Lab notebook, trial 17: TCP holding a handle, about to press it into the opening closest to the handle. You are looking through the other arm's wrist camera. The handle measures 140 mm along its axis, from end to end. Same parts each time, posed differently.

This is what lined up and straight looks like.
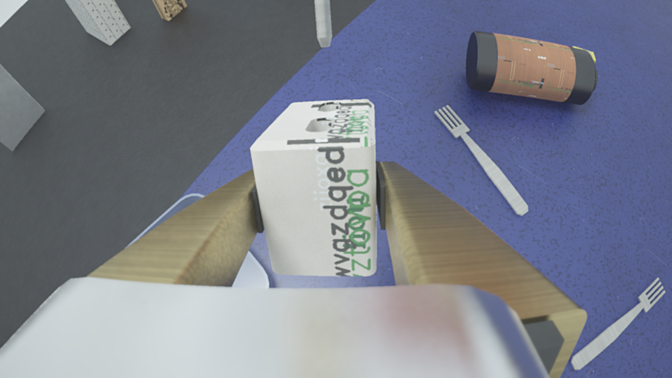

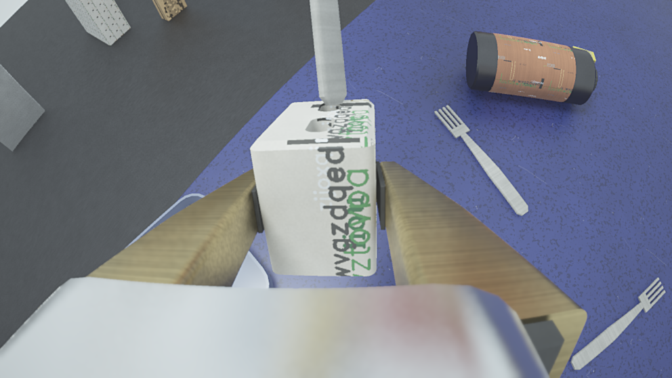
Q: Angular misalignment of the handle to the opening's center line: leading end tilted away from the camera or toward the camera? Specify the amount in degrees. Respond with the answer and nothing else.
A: Toward, 9°

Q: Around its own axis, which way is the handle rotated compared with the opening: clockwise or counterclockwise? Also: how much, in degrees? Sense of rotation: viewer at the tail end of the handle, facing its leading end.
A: Clockwise, 37°
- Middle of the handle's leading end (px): (334, 104)
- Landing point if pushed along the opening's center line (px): (334, 106)

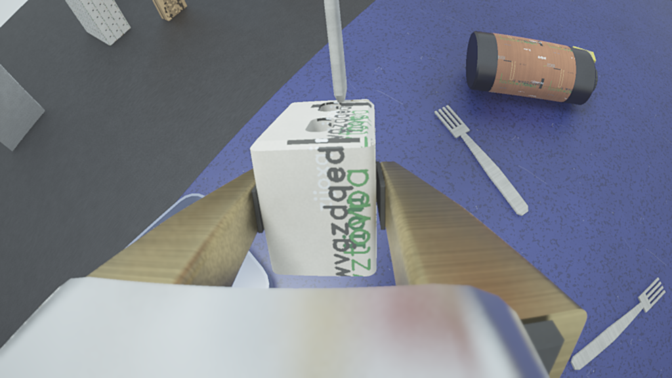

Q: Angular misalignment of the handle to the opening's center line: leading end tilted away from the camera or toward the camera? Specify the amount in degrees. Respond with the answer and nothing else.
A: Away, 6°

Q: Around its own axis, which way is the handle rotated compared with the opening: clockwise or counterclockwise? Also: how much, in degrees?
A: Clockwise, 1°
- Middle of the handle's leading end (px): (341, 99)
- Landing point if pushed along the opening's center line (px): (341, 103)

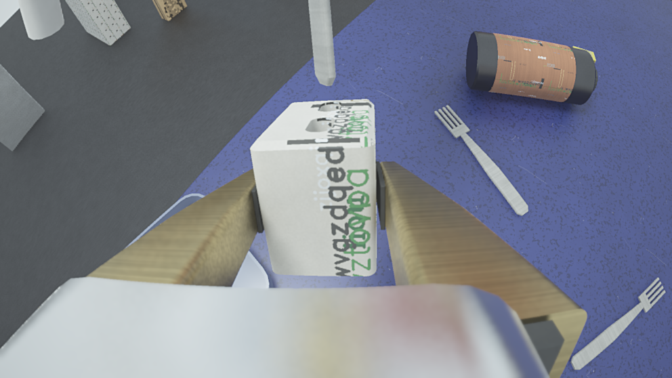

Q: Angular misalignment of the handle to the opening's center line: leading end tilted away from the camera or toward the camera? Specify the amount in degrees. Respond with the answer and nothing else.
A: Away, 4°

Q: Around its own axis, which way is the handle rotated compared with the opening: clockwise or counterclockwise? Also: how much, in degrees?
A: Counterclockwise, 32°
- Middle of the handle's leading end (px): (325, 84)
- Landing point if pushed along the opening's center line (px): (327, 103)

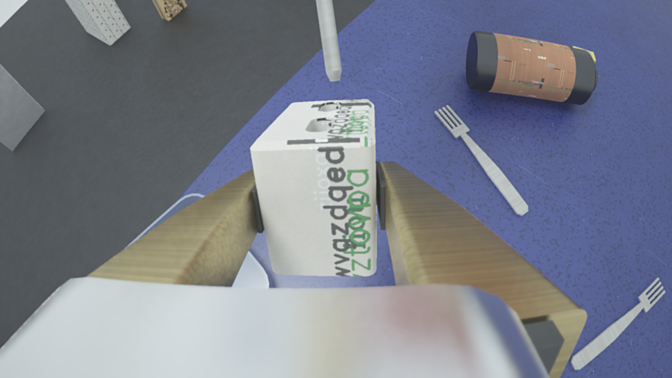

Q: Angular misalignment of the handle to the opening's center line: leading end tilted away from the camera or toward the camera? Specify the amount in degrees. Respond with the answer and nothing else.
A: Toward, 8°

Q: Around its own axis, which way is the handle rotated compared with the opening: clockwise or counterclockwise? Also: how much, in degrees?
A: Counterclockwise, 17°
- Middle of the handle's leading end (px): (334, 80)
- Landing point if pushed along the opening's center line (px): (336, 107)

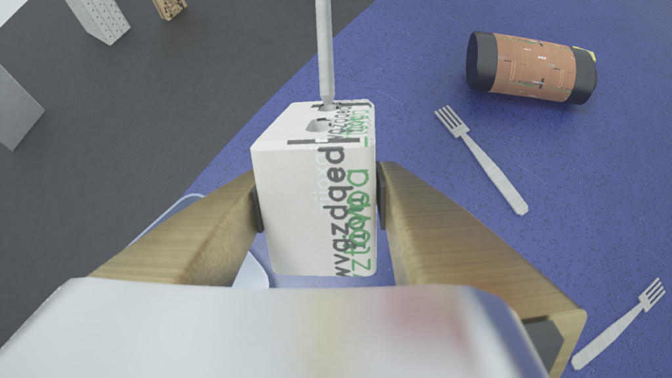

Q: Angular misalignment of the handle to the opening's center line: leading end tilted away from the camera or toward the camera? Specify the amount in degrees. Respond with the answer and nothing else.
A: Toward, 8°

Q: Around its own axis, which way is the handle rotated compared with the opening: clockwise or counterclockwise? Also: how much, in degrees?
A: 0°
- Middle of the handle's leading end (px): (328, 104)
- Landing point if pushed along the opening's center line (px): (328, 108)

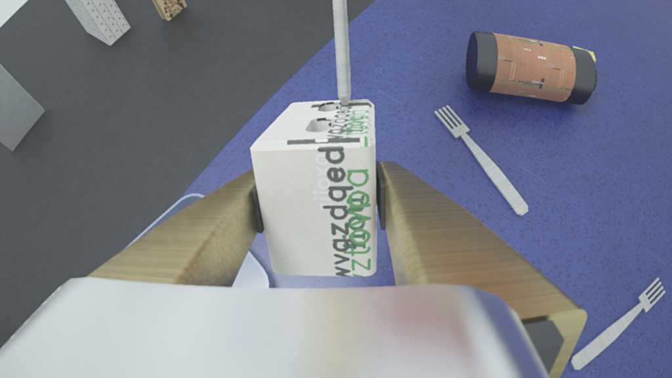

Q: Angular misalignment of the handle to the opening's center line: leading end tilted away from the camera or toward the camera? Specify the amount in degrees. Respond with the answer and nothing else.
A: Toward, 2°

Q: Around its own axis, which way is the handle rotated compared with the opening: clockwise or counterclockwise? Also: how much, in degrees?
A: 0°
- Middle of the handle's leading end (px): (345, 103)
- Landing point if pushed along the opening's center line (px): (345, 105)

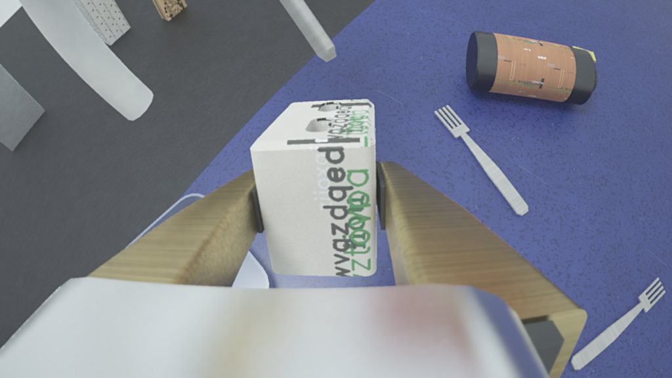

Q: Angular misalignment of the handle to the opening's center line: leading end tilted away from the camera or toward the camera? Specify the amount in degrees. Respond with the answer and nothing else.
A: Toward, 3°

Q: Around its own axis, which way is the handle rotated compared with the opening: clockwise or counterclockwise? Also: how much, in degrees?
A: Counterclockwise, 26°
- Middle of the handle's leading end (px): (331, 59)
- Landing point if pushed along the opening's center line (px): (334, 107)
